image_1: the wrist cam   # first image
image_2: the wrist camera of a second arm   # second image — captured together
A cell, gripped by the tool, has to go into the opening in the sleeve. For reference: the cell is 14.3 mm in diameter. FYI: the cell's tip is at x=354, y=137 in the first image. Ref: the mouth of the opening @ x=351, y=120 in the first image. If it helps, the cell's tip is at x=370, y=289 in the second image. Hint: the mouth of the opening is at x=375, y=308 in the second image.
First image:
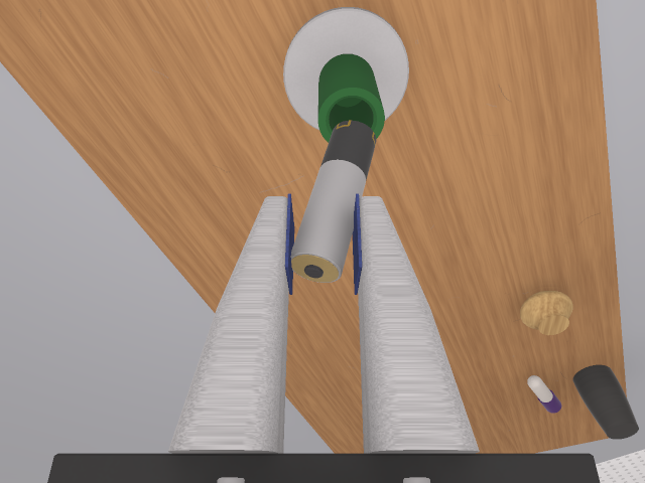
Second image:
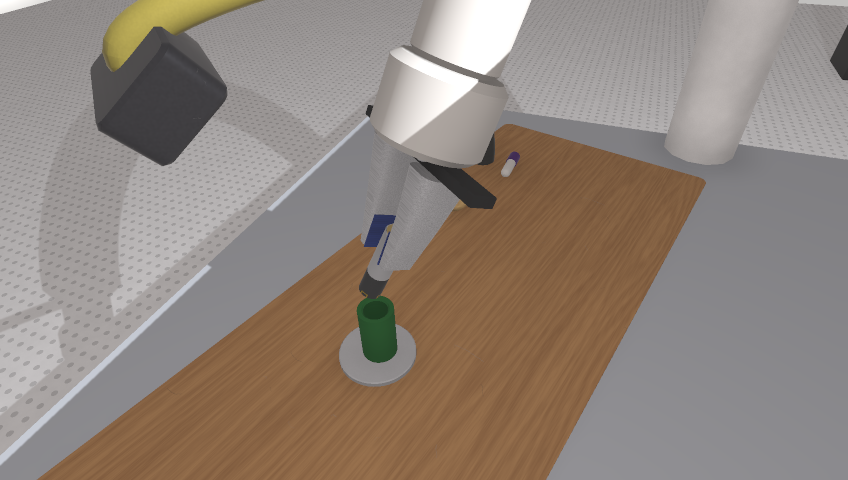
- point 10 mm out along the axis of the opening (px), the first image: x=352, y=132
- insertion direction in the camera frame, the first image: [0.00, -0.61, 0.79]
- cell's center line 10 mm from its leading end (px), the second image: x=375, y=279
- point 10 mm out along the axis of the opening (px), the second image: x=374, y=297
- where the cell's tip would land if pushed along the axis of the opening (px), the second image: x=372, y=310
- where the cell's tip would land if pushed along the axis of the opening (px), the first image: x=351, y=115
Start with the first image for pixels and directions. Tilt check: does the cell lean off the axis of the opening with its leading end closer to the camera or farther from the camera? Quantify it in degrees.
16.2° closer
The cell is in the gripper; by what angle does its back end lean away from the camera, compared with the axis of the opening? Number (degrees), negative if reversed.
+16.2
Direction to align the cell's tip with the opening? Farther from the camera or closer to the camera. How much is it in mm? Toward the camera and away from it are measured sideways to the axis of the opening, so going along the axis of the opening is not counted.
1.9 mm farther
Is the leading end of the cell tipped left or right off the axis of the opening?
right
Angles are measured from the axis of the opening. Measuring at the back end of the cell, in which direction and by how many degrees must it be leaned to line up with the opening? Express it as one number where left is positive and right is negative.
-16.8°
